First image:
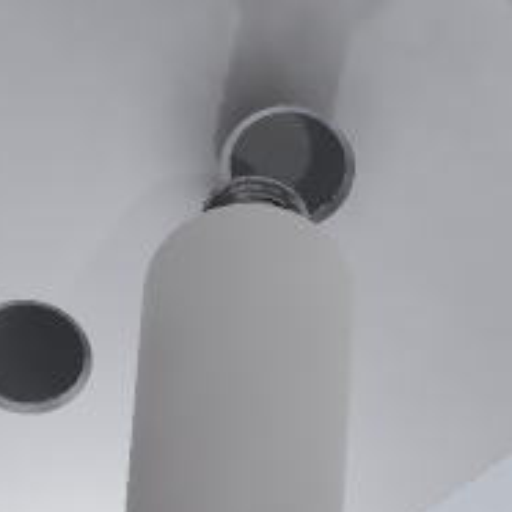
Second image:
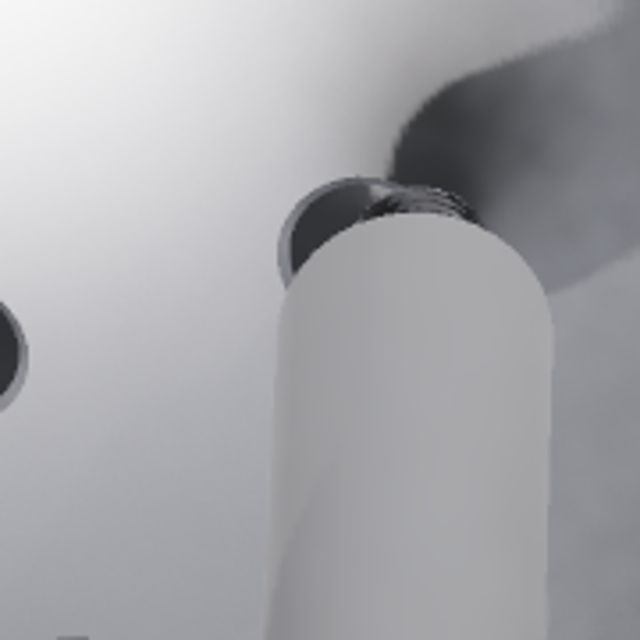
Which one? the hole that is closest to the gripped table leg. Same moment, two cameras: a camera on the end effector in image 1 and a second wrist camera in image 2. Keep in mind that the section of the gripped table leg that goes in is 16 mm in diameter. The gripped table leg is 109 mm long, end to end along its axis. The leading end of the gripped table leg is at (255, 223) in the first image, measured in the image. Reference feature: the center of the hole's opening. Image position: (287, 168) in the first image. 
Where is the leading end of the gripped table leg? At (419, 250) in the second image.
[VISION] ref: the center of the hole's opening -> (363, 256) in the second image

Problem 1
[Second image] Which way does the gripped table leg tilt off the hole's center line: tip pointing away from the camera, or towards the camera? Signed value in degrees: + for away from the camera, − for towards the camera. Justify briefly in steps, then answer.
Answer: Tip at (419, 250)
50 mm back along its center line: (409, 490)
If it were straight, that would be at (400, 502)
The difference has a component of 12.8 px towards the camera
At about 10.32 px/mm, that's 12.8 / 10.32 = 1.2 mm
Its back end leans asin(1.2 / 50) = 1° that way, so its tip points away from the camera
=> 1

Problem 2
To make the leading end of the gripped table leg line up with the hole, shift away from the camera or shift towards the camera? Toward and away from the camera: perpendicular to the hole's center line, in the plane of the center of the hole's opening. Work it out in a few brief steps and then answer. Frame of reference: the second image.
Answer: The second image: tip at (419, 250), hole at (363, 256)
The first image: tip at (255, 223), hole at (287, 168)
Let g be the gap along the axis, d the offset away from the second image's camera, and s the offset to the right in the second image
s ≈ 6.1 mm
In the second image it looks -1.4 mm out along the axis: 0.43 g + 0.9 d - 0.03 s = -1.4
In the first image it looks 7.7 mm out along the axis: 0.39 g - 0.87 d + 0.3 s = 7.7
Solving: g = 5.8 mm, d = -4.1 mm
=> Away
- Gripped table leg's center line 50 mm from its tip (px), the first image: (240, 427)
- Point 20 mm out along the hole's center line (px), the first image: (286, 228)
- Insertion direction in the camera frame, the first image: [-0.04, -0.32, 0.95]
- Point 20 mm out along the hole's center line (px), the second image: (351, 339)
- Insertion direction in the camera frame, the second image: [-0.04, -0.32, 0.95]
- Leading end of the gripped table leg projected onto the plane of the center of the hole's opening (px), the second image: (420, 227)
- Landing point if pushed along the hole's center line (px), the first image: (256, 205)
